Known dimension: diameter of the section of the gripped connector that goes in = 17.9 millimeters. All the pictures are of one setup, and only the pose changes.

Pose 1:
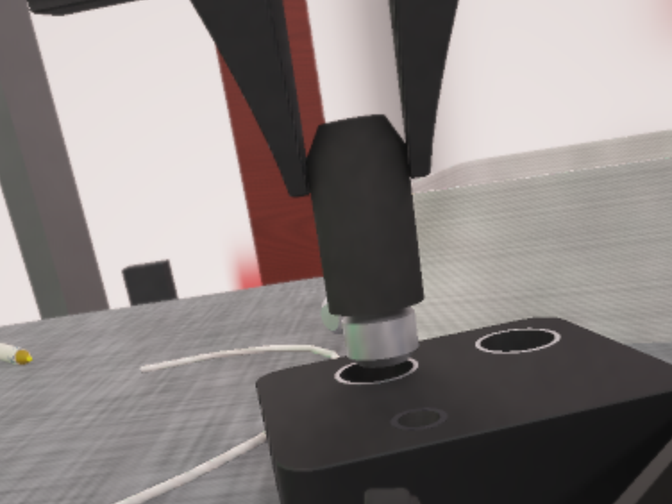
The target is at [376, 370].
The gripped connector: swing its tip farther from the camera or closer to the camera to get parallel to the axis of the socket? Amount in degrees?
Farther, 3°

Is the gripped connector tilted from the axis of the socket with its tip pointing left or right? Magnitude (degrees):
0°

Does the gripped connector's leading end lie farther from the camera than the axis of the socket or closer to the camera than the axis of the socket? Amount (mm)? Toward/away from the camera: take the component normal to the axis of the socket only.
Farther, 0.7 mm

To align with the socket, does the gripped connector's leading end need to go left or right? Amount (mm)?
Left, 2.2 mm

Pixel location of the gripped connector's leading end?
[384, 360]

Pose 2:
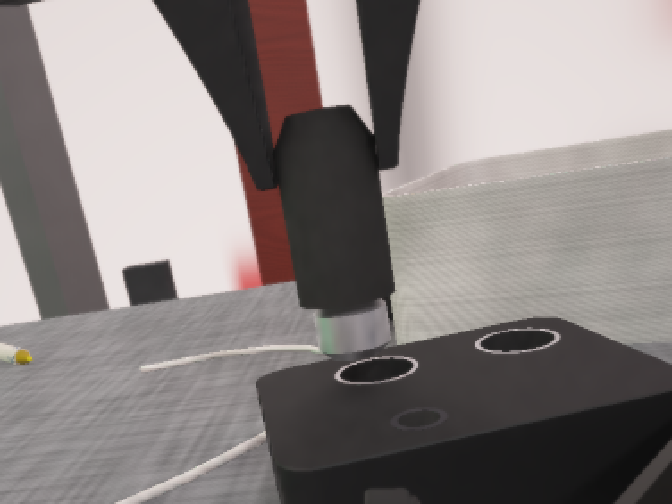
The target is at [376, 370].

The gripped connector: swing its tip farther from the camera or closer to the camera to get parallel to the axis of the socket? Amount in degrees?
Farther, 2°

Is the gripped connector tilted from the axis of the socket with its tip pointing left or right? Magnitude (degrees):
0°

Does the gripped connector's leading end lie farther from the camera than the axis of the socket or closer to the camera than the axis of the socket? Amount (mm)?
Farther, 0.1 mm

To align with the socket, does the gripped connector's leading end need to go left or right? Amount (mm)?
Right, 4.3 mm

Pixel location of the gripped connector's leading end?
[356, 353]

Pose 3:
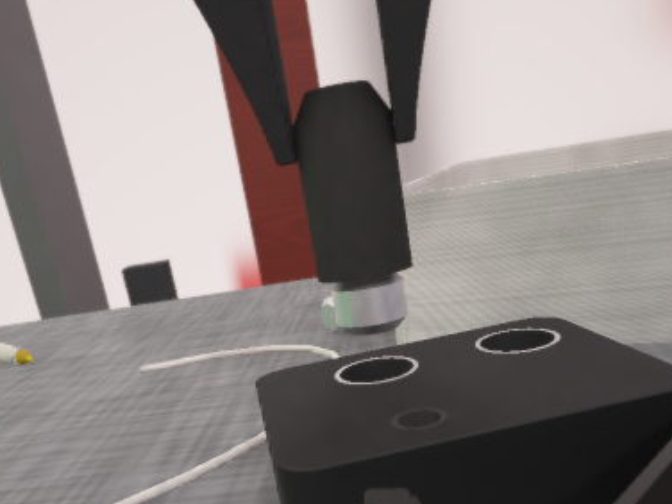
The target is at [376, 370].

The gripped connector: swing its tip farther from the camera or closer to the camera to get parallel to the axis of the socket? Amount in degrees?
Farther, 3°

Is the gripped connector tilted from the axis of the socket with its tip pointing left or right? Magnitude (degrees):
Right, 1°

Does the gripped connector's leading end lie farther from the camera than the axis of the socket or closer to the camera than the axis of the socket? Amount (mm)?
Farther, 4.3 mm

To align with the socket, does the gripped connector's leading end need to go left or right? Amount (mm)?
Left, 0.9 mm

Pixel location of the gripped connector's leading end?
[373, 329]

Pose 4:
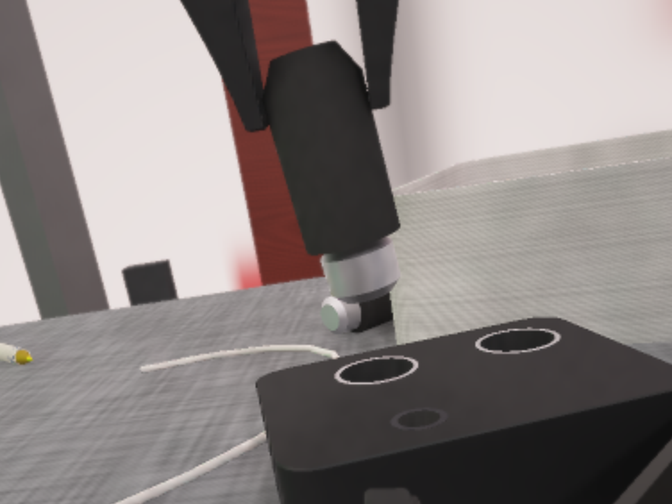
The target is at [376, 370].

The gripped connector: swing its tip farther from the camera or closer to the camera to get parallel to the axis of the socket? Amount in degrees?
Closer, 3°

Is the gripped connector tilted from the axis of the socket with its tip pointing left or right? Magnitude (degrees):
Right, 7°

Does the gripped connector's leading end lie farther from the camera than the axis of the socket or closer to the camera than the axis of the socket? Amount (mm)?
Farther, 5.5 mm

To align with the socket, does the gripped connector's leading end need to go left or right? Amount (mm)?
Left, 0.7 mm

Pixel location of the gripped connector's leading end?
[368, 294]

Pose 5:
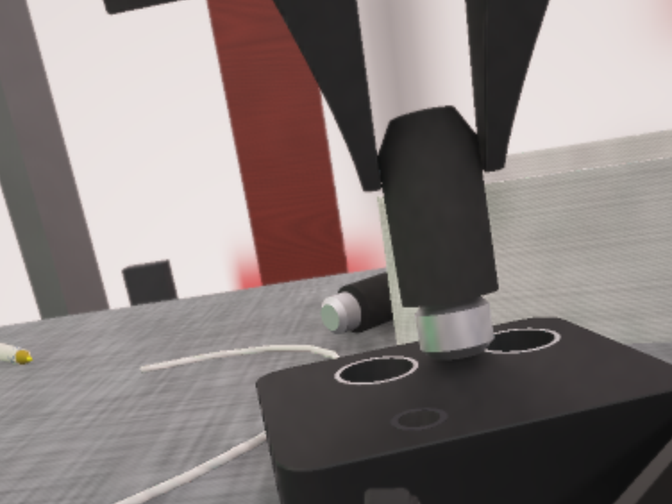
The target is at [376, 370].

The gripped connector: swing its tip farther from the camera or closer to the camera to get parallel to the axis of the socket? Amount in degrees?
Farther, 7°

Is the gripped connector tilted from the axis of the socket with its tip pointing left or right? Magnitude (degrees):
Right, 2°

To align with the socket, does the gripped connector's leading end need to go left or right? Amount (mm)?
Left, 20.3 mm

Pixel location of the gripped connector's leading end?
[458, 354]

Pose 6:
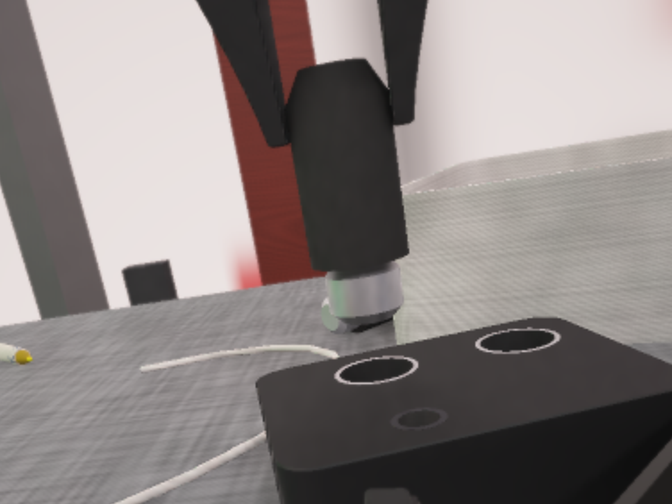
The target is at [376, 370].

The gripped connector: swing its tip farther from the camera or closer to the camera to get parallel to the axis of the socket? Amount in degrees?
0°

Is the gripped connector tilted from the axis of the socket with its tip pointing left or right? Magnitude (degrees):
0°

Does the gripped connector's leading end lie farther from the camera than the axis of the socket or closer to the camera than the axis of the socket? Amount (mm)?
0.0 mm

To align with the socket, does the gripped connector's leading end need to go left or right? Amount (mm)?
0.0 mm

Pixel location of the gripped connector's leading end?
[368, 317]

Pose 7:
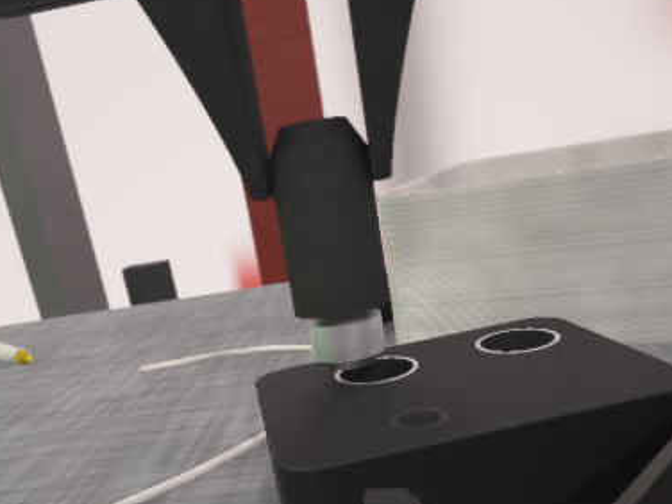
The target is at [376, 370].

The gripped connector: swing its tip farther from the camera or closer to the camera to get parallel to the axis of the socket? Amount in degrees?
Farther, 2°

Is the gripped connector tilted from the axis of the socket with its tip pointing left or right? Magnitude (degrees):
0°

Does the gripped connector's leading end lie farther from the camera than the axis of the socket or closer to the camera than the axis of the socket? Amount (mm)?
0.0 mm

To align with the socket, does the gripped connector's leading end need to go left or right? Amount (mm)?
Right, 5.9 mm

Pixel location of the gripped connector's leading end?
[351, 362]

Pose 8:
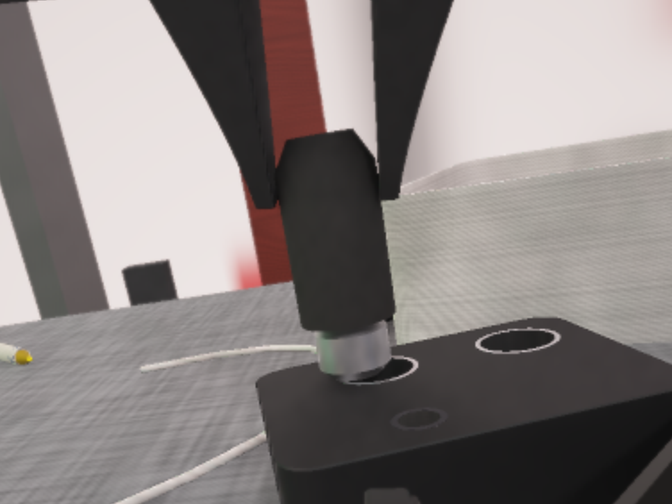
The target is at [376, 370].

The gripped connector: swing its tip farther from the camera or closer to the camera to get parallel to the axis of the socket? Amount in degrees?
0°

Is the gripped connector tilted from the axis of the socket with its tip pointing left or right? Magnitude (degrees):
0°

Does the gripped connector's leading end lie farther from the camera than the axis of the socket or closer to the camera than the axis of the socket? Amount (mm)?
0.0 mm

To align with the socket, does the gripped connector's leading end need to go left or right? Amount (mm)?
Right, 4.9 mm

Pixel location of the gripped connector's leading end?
[356, 372]
